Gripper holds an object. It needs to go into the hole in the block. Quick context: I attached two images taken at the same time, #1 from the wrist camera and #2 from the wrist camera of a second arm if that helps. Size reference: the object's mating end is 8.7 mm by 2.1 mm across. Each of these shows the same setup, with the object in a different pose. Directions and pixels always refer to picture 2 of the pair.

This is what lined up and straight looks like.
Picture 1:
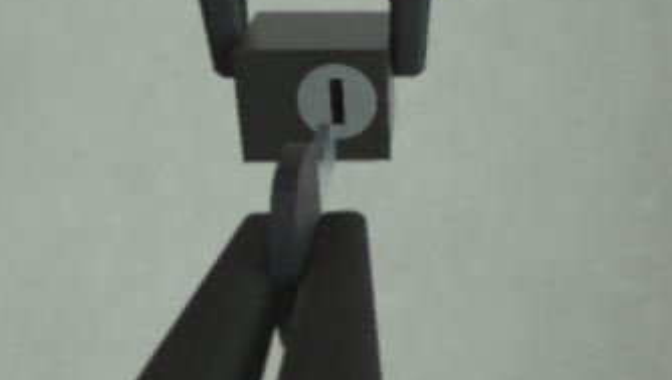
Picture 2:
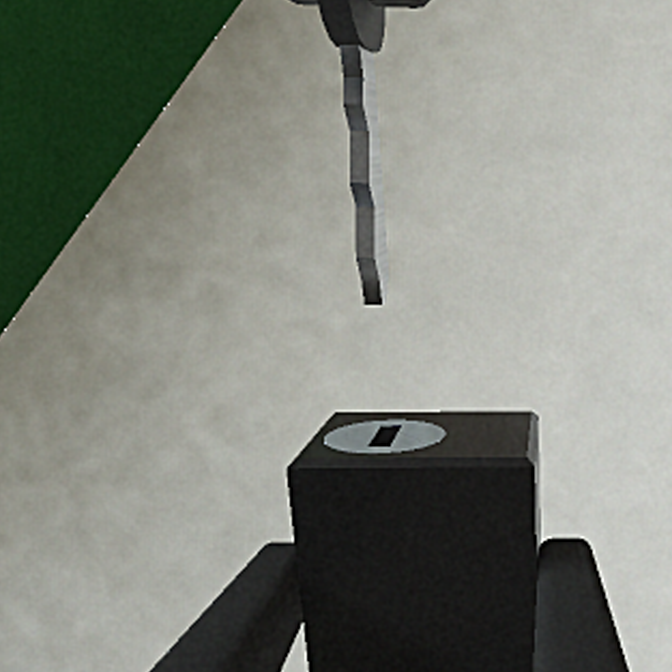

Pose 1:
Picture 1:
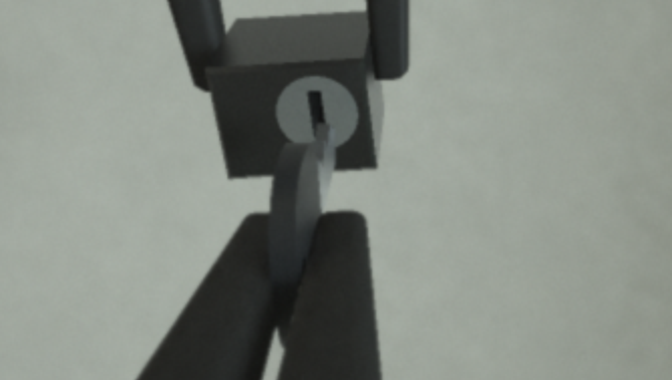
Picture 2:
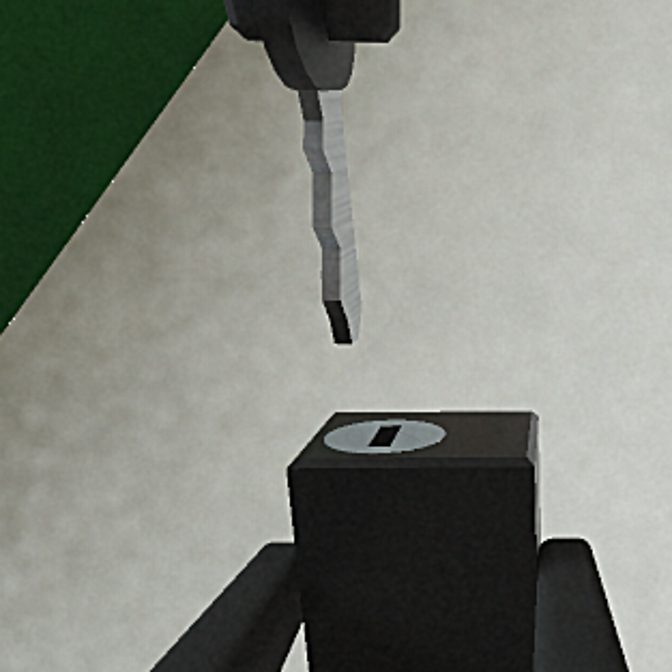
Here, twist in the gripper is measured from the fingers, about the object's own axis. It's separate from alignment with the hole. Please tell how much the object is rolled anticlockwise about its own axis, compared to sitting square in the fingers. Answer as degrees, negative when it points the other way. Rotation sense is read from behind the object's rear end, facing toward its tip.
0
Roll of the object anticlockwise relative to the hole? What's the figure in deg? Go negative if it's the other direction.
-4
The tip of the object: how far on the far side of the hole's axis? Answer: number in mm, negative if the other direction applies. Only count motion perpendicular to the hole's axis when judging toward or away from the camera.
-0.6
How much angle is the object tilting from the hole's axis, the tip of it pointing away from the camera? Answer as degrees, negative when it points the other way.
3
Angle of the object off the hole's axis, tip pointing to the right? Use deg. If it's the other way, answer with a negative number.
1
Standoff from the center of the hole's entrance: 12.1 mm

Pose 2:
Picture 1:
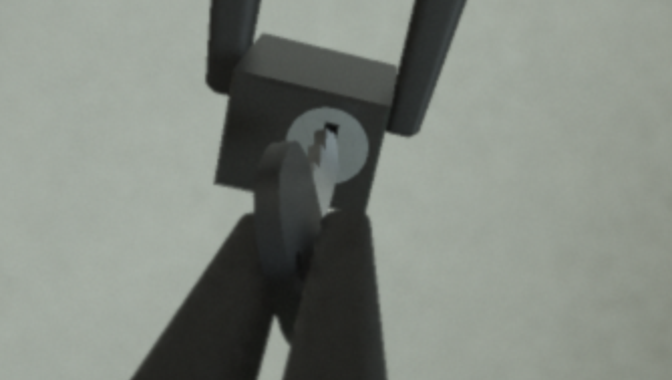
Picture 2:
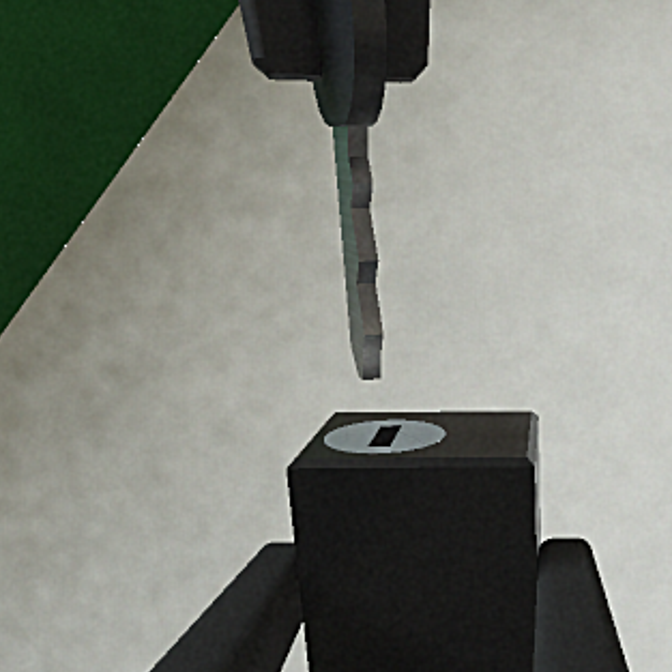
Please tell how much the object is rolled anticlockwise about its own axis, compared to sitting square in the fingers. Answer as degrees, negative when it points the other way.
8
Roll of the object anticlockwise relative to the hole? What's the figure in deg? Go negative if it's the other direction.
23
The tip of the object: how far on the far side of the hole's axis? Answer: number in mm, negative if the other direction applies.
-4.1
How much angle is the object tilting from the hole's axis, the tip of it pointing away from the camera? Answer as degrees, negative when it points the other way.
0
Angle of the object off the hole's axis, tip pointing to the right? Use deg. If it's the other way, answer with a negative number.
0
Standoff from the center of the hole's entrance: 8.5 mm

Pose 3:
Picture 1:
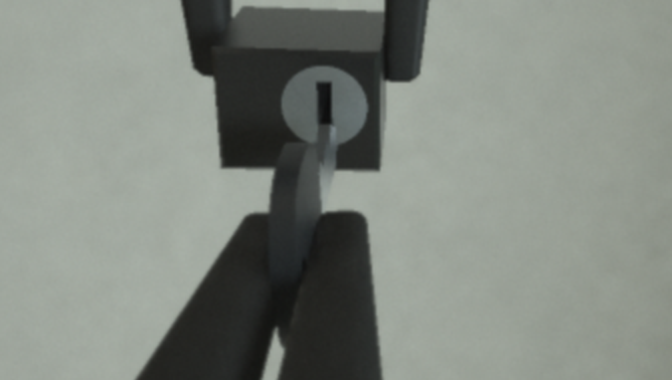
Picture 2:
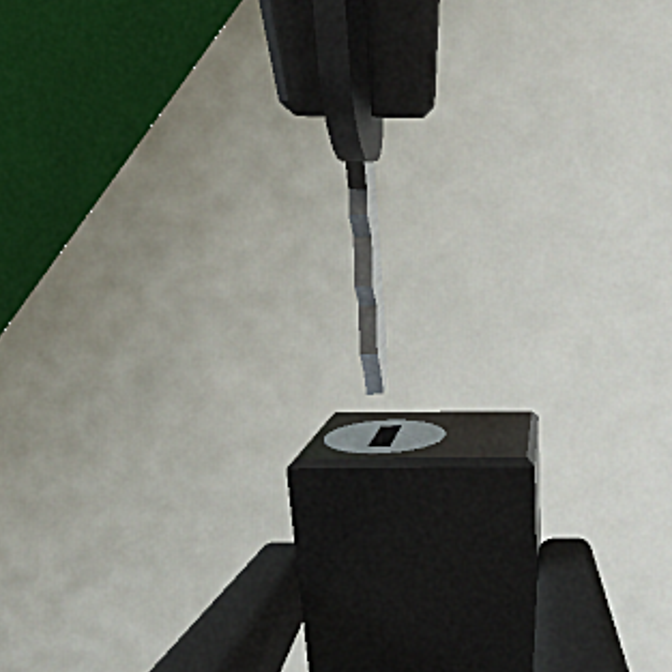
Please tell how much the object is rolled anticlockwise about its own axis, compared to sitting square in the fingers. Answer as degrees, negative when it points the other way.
0
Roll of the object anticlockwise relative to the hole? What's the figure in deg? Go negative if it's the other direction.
2
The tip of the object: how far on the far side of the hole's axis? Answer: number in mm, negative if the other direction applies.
3.6
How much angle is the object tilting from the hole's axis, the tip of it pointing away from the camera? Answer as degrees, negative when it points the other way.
0
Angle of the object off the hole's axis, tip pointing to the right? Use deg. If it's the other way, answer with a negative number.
0
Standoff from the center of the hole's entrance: 4.8 mm
